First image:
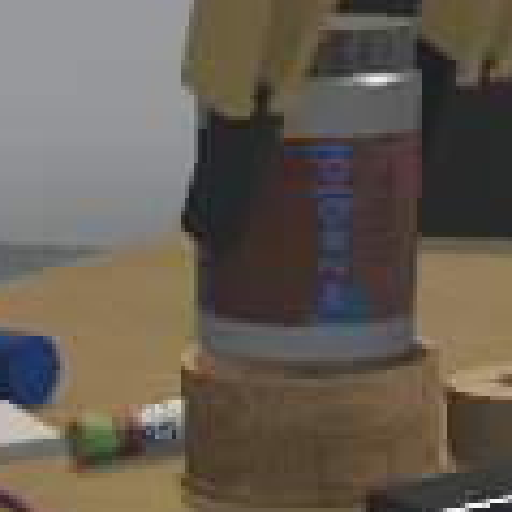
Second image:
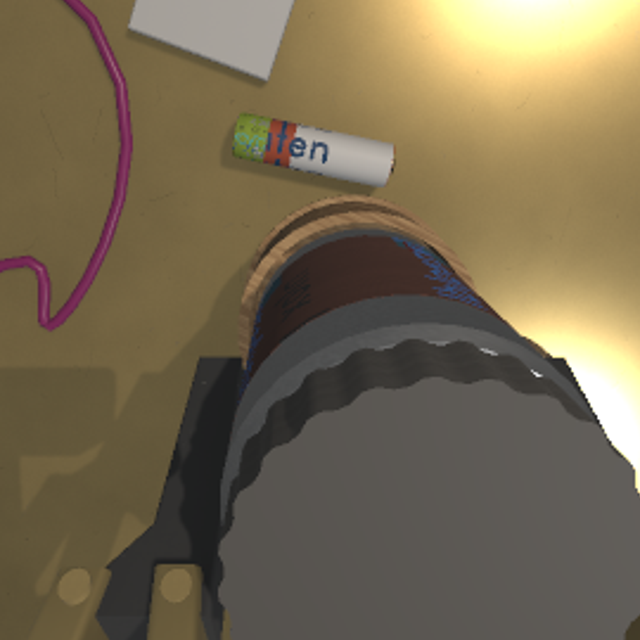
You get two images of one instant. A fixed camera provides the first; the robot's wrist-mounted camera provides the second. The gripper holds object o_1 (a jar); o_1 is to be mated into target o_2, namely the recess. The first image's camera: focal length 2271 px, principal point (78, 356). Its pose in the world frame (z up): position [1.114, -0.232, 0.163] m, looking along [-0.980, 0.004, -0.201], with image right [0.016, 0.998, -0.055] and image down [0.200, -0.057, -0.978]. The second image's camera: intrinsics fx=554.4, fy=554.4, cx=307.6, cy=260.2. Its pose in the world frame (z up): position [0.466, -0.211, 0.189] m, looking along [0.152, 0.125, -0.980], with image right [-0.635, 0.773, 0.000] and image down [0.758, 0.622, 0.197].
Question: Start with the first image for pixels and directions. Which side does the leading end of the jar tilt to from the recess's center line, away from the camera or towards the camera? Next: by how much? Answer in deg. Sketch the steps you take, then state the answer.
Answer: If it were straight, the jar would be seen about 78° from end-on
It's seen about 77° from end-on
Its back end leans 78 - 77 = 1° towards the camera, so its leading end points away from the camera
Answer: away, 1°
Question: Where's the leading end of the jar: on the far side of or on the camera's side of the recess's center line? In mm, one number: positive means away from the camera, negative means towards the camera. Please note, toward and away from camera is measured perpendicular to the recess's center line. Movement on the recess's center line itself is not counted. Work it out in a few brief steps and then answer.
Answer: The first image: leading end at (304, 344), recess at (308, 354)
The second image: leading end at (361, 331), recess at (360, 333)
Let g be the gap along the axis, d the offset away from the first image's camera, and s the offset to the right in the first image
s ≈ -1.2 mm
In the first image it looks 2.8 mm out along the axis: 0.98 g + 0.2 d = 2.8
In the second image it looks 0.5 mm across the axis (right is positive): 0.88 d + 0.48 s = 0.5
Solving: g = 2.6 mm, d = 1.2 mm
Answer: +1.2
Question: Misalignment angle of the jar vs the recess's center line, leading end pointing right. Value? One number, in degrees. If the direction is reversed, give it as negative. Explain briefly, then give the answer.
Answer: Leading end at (304, 344)
50 mm back along its center line: (306, 166)
If it were straight, that would be at (297, 165)
The difference has a component of 8.7 px right
At about 3.67 px/mm, that's 8.7 / 3.67 = 2.4 mm
Its back end leans asin(2.4 / 50) = 3° that way, so its leading end points left
Answer: -3
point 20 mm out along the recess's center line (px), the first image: (306, 283)
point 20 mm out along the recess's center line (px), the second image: (367, 358)
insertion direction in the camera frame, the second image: [0.00, -0.20, 0.98]
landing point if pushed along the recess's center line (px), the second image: (360, 328)
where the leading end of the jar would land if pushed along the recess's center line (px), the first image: (304, 353)
